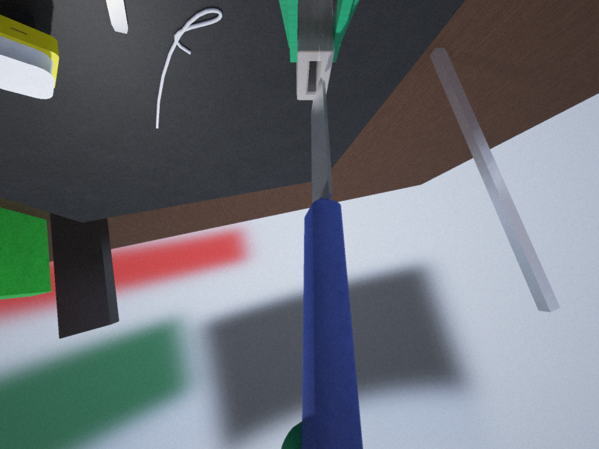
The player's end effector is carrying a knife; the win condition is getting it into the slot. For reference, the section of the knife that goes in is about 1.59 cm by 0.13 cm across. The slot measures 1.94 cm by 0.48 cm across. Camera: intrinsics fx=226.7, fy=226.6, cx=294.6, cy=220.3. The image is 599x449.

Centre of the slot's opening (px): (313, 79)
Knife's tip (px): (317, 89)
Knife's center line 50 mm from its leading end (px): (320, 165)
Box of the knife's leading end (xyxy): [312, 76, 322, 100]
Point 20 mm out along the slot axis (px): (313, 115)
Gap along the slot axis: 8 mm
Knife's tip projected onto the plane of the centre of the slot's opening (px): (317, 74)
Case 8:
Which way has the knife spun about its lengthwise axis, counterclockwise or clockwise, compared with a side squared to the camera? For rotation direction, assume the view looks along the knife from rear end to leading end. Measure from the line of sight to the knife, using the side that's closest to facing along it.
Clockwise
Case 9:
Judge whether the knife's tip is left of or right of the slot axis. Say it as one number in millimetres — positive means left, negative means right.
-2
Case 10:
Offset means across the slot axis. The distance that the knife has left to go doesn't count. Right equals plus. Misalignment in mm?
2 mm
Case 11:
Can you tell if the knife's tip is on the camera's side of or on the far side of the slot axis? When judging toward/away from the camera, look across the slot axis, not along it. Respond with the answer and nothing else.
Camera's side
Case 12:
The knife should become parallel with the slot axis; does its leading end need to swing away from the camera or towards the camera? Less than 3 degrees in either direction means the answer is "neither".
Towards
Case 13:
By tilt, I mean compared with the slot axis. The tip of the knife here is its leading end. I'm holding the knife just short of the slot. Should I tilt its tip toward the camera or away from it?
Toward the camera.
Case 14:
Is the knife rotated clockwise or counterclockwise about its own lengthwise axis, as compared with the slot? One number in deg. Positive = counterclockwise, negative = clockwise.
-14
